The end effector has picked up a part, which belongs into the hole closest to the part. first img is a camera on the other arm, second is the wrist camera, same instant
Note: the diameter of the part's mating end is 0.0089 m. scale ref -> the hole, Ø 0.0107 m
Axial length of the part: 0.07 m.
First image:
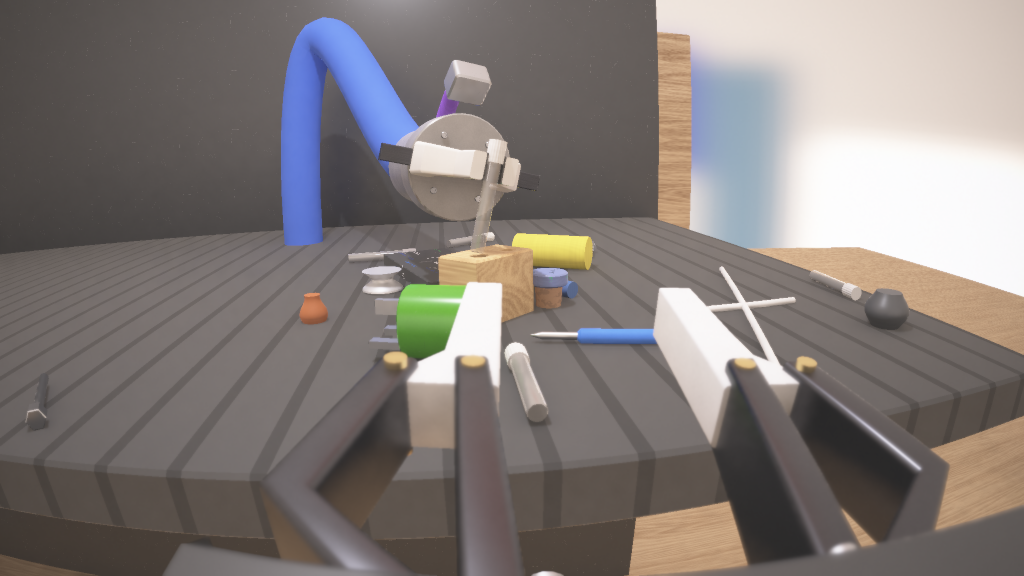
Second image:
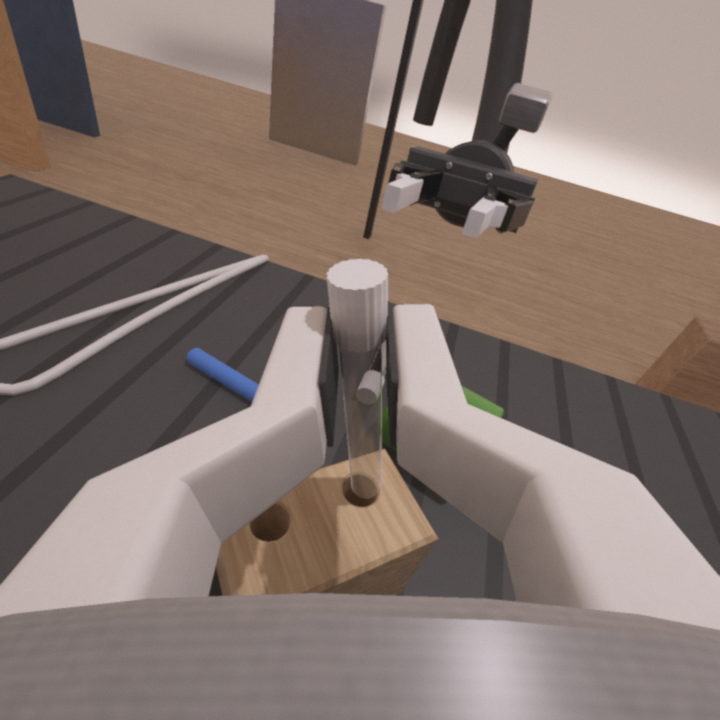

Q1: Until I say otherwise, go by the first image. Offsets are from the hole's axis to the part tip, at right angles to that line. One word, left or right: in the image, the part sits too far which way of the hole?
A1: left
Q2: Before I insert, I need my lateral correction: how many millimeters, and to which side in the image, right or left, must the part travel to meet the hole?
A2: 1.3 mm, right
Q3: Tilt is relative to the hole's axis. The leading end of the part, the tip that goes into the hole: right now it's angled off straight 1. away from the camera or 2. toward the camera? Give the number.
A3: 2
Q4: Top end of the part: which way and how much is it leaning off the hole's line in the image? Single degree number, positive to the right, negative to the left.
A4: 12.1°
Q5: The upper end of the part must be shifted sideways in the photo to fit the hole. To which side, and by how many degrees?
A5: Left, 12.1°
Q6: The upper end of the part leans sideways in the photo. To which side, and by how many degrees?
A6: Right, 12.1°
